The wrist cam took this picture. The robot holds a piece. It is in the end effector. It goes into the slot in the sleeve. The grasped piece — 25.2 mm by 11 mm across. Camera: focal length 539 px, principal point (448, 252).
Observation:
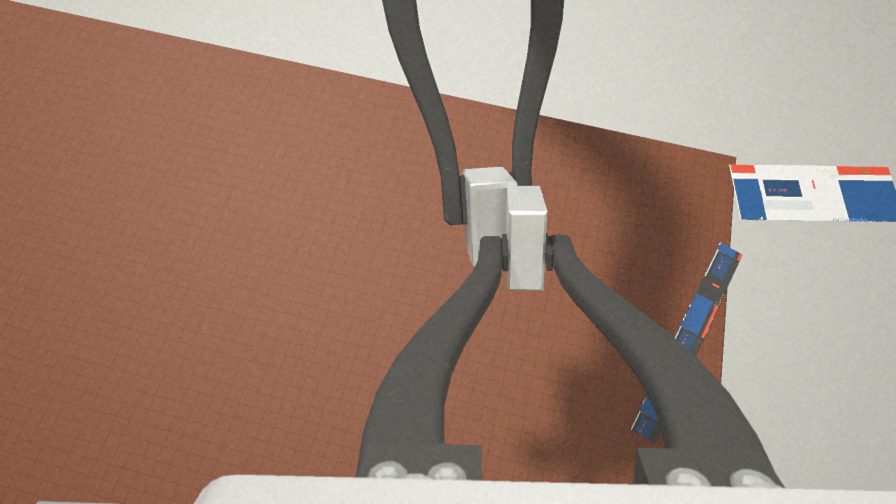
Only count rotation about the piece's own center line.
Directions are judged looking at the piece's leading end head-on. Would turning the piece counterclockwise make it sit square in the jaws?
No
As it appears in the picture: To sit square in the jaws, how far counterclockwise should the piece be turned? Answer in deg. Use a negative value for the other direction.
2
